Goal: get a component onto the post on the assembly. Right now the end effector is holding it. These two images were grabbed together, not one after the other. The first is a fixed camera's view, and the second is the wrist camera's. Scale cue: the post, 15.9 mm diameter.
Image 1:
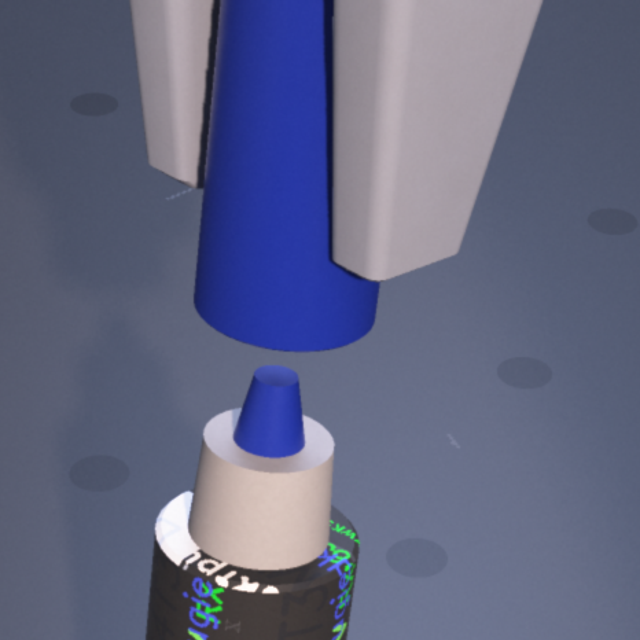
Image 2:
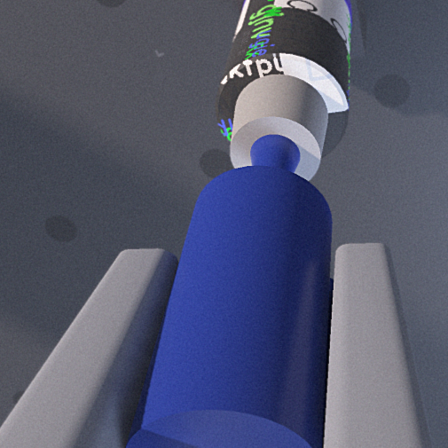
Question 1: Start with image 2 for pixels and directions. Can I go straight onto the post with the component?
Yes. It's lined up and straight, so slide it straight on.
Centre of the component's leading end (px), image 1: [284, 309]
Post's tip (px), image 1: [276, 375]
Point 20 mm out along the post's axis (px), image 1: [295, 206]
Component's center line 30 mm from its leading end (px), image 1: [314, 41]
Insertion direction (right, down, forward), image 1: [-0.14, 0.85, 0.51]
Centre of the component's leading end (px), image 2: [263, 219]
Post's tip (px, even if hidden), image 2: [270, 185]
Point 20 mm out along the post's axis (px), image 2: [255, 280]
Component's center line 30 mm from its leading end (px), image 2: [234, 399]
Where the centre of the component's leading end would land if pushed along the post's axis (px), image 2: [269, 185]
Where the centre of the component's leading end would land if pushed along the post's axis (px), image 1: [276, 376]
